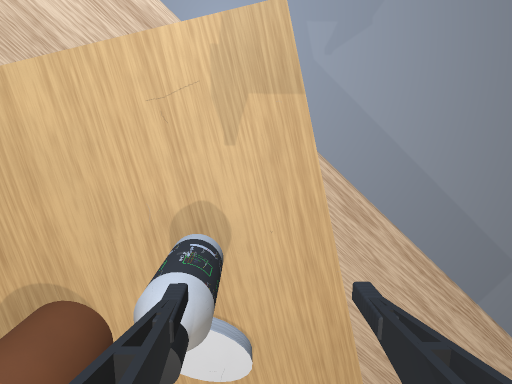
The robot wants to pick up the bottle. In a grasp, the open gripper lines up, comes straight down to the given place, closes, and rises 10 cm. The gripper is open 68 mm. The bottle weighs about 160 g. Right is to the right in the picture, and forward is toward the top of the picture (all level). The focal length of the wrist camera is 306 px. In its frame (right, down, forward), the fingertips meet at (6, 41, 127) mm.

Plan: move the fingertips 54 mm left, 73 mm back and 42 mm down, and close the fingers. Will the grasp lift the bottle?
No

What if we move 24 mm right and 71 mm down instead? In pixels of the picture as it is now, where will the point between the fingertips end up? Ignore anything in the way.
(299, 237)

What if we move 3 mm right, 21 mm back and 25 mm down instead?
(272, 306)

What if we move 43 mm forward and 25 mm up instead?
(278, 203)
